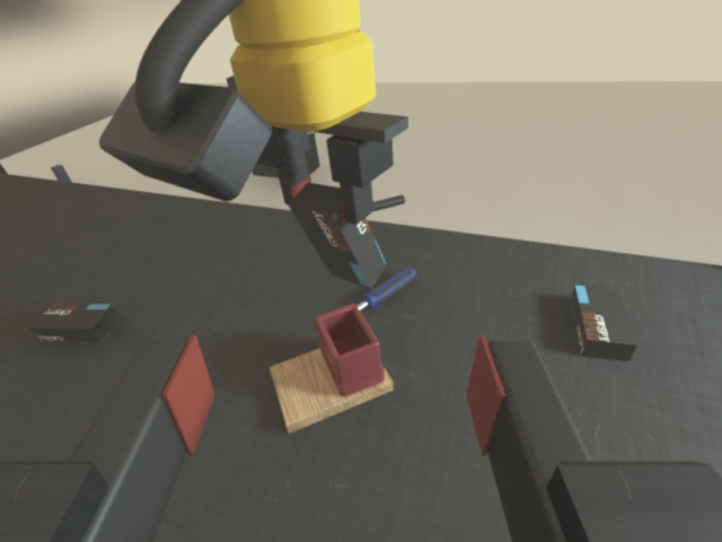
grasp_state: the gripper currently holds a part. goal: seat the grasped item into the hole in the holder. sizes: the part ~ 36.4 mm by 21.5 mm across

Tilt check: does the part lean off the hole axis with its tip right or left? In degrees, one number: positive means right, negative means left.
14

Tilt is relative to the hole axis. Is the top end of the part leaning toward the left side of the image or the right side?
Left side

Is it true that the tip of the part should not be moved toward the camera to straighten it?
No

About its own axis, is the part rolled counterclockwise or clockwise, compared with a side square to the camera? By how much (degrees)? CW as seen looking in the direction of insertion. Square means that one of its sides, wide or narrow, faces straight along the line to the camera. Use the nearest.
Counterclockwise, 36°

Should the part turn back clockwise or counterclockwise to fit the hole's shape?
clockwise

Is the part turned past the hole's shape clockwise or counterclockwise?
counterclockwise
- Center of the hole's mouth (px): [345, 329]
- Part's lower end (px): [358, 270]
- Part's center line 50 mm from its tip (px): [333, 223]
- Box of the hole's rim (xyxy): [321, 307, 371, 353]
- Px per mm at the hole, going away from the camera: 0.9
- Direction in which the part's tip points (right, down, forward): [0.32, 0.60, 0.73]
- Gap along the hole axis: 53.3 mm
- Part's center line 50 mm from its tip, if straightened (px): [350, 210]
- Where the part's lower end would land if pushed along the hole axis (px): [365, 322]
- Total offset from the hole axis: 16.7 mm
